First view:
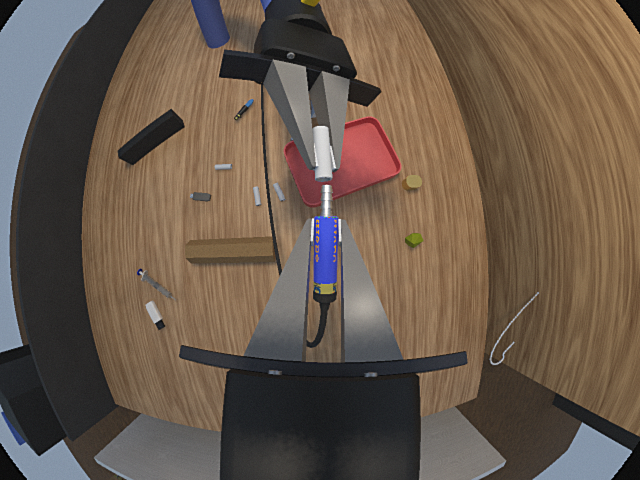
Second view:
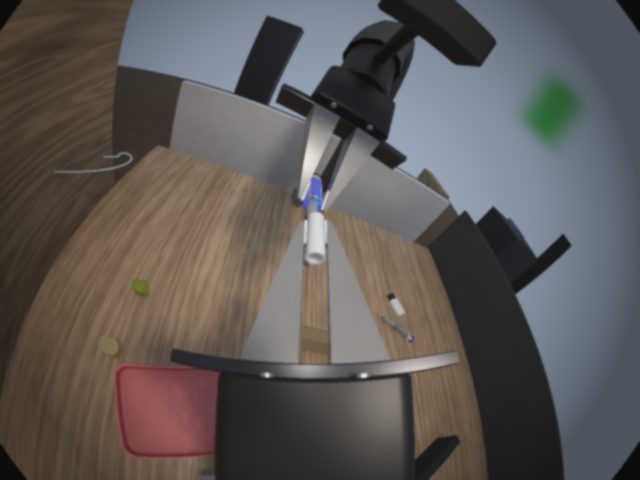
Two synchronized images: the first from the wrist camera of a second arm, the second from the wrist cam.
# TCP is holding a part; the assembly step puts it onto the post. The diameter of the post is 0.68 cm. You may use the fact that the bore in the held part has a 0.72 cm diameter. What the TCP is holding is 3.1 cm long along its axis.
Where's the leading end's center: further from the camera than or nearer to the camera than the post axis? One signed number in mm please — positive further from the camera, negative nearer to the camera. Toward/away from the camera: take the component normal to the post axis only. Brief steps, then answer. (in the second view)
The second view: leading end at [315, 218], post at [311, 217]
The first view: leading end at [323, 179], post at [326, 185]
Let g be the gap along the axis, d the offset away from the second view's camera, and s the offset to the right in the second view
s ≈ 2.4 mm
In the second view it looks 0.5 mm out along the axis: 0.49 g + 0.87 d - 0.02 s = 0.5
In the first view it looks 3.2 mm out along the axis: 0.99 g - 0.1 d + 0.05 s = 3.2
Solving: g = 3.0 mm, d = -1.1 mm
So: -1.1
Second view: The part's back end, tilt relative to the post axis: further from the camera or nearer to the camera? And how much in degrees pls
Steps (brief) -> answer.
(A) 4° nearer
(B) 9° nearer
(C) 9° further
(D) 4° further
Leading end at [315, 218]
30 mm back along its center line: [315, 257]
If it were straight, that would be at [315, 249]
The difference has a component of 7.9 px further from the camera
At about 1.66 px/mm, that's 7.9 / 1.66 = 4.8 mm
Its back end leans asin(4.8 / 30) = 9° that way, so its leading end points nearer to the camera
So: C
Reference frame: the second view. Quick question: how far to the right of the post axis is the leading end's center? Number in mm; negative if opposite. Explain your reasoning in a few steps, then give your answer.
Leading end at [315, 218], post at [311, 217]
Gap along the axis ≈ 3.0 mm
Pushed straight on, it lands at [315, 216]
Its miss has a component of 4.0 px to the right
Scale that way ≈ 1.7 px/mm
Offset = 4.0 / 1.7 = 2.4 mm
So: 2.4
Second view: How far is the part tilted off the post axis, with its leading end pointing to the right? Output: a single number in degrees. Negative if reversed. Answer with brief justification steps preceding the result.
Leading end at [315, 218]
30 mm back along its center line: [315, 257]
If it were straight, that would be at [315, 249]
The difference has a component of 0.4 px to the right
At about 2.1 px/mm, that's 0.4 / 2.1 = 0.2 mm
Its back end leans asin(0.2 / 30) = 0° that way
So: 0
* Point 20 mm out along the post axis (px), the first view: [327, 150]
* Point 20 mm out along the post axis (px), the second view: [310, 236]
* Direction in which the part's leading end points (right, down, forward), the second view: [-0.01, -0.68, 0.73]
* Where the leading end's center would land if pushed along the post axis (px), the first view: [323, 185]
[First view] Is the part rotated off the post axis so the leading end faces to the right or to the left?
Right
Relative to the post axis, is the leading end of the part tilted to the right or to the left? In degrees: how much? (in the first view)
Right, 5°
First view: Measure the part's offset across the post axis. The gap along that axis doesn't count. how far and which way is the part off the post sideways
1.6 mm left
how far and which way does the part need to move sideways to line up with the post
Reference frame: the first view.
1.6 mm right
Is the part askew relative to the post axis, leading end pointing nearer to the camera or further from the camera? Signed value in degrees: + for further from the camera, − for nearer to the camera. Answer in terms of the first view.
-8
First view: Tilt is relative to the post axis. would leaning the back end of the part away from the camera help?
no
